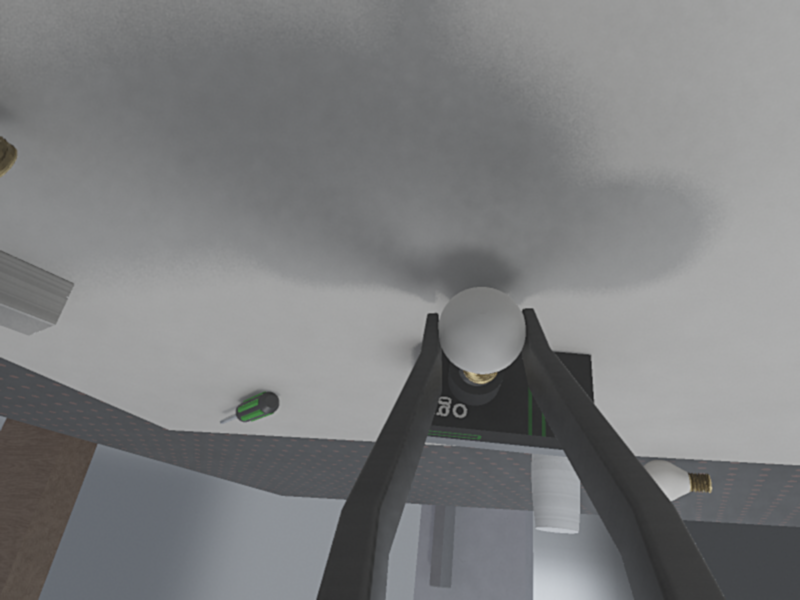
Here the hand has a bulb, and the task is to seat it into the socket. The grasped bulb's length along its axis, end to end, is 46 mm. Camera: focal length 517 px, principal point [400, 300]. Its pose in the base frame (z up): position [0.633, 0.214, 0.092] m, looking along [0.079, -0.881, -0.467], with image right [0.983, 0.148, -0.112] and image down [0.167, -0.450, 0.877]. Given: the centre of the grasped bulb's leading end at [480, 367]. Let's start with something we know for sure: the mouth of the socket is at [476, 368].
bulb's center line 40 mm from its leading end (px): [481, 317]
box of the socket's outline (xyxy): [458, 351, 495, 385]
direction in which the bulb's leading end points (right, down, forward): [0.12, 0.52, 0.85]
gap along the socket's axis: 15 mm
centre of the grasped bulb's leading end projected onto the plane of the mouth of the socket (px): [476, 380]
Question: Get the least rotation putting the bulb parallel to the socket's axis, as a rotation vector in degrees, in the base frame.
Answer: [3, 1, -4]
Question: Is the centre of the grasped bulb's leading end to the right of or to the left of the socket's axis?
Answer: right
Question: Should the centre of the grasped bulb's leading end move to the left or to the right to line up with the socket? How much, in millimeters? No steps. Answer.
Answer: left, 1 mm
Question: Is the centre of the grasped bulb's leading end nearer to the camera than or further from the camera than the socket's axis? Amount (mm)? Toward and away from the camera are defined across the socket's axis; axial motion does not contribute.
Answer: nearer, 5 mm
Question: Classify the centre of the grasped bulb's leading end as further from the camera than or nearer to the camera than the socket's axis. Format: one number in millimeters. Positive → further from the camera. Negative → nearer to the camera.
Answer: -5
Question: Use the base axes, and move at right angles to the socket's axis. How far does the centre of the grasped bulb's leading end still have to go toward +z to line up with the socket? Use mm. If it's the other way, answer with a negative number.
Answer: -5
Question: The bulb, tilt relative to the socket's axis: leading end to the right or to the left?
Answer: right
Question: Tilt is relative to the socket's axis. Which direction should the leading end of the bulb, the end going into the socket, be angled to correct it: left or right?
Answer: left
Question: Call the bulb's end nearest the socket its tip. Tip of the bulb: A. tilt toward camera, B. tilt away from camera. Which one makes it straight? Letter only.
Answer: B
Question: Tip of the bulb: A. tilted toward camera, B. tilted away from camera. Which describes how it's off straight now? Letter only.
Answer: A
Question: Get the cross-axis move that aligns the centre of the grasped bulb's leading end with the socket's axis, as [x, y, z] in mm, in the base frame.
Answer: [-0.3, -0.1, -5.4]
